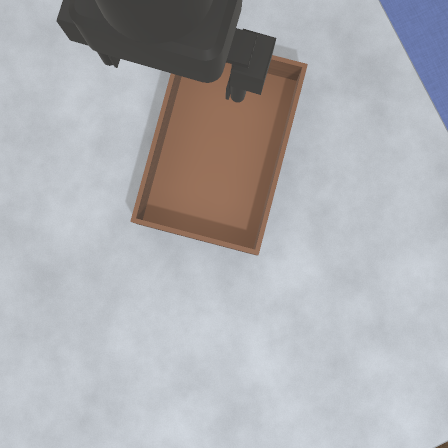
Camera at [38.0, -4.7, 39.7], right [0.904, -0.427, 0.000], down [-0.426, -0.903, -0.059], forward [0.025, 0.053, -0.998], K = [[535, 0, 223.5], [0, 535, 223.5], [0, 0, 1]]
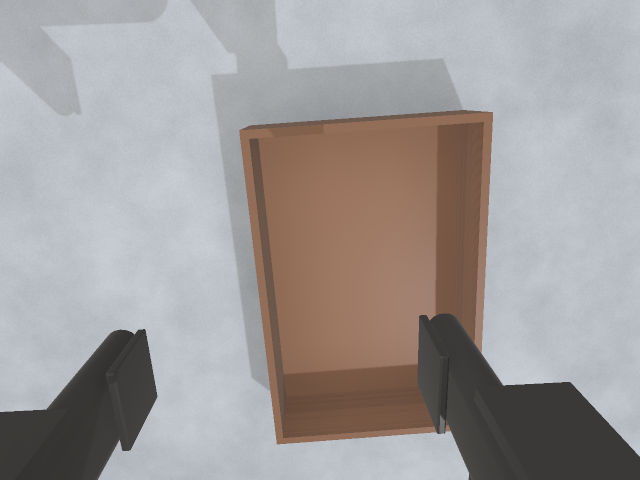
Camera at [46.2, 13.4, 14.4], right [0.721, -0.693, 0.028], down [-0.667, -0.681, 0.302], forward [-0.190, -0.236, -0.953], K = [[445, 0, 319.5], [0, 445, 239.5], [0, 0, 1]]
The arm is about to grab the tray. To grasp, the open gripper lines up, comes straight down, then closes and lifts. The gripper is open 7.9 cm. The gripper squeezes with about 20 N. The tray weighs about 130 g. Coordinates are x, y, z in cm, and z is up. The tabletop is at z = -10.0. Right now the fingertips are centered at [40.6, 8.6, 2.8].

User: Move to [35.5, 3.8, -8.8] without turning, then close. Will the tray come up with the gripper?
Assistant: Yes.
